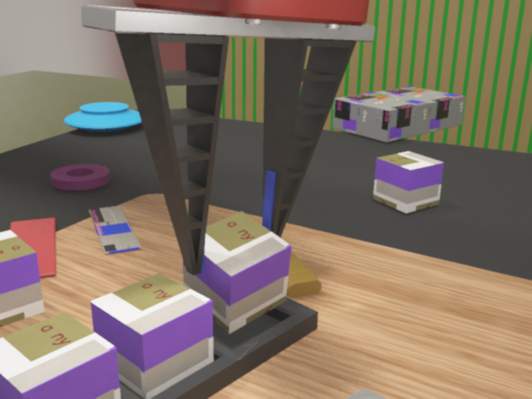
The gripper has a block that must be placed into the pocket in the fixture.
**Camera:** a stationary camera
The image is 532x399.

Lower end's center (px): (234, 297)
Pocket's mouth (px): (233, 314)
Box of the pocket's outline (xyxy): [174, 285, 291, 348]
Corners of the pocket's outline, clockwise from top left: (174, 314), (233, 285), (291, 313), (232, 348)
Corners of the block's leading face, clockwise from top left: (183, 292), (239, 264), (285, 301), (228, 334)
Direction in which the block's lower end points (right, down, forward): [-0.06, 0.84, 0.54]
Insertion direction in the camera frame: [-0.01, 0.94, 0.35]
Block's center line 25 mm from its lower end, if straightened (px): (234, 238)
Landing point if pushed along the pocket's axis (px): (234, 308)
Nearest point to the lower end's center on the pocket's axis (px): (232, 302)

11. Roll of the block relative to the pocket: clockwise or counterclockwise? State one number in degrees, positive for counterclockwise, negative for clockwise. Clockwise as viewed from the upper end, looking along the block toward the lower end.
-5

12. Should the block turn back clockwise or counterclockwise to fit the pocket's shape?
counterclockwise

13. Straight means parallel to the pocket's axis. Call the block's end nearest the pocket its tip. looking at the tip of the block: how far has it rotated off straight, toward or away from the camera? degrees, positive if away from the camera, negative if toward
+12°

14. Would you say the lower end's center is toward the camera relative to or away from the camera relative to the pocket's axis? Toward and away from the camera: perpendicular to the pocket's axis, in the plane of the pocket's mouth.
Away
